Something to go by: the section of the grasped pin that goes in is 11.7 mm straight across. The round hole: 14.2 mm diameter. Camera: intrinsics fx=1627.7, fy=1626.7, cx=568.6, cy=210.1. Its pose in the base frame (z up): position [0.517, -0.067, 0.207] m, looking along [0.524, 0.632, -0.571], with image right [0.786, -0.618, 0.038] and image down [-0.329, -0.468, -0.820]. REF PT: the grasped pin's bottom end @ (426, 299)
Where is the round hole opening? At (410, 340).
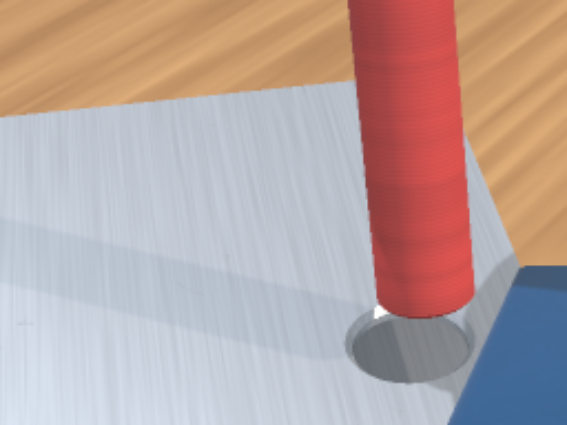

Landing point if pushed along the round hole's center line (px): (427, 346)

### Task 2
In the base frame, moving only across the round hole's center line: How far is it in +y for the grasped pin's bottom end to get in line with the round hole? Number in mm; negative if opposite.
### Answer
2

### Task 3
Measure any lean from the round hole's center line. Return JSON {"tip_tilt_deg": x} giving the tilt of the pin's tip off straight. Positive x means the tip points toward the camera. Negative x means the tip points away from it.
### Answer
{"tip_tilt_deg": 12}

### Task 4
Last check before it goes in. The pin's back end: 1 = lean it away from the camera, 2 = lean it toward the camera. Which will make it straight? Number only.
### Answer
2

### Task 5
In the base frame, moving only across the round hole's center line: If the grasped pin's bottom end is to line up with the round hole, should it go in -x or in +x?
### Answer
-x

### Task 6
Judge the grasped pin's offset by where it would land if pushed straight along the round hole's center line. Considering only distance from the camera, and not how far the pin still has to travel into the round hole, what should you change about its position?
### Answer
Move it farther from the camera

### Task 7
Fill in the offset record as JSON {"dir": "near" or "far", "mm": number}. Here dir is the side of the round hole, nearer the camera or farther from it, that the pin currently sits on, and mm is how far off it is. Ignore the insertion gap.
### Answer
{"dir": "near", "mm": 1}
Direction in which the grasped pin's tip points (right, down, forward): [0.04, 0.92, 0.39]
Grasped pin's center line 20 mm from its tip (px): (413, 142)
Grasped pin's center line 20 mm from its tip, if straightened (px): (424, 159)

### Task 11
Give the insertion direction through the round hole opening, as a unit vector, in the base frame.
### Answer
[0.00, 0.00, -1.00]

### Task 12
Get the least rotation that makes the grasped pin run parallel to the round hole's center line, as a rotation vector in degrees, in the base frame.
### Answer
[12, -4, 0]

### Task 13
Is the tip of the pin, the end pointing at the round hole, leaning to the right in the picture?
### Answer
Yes

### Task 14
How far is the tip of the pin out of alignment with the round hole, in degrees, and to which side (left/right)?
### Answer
4 degrees, right
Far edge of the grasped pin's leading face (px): (426, 281)
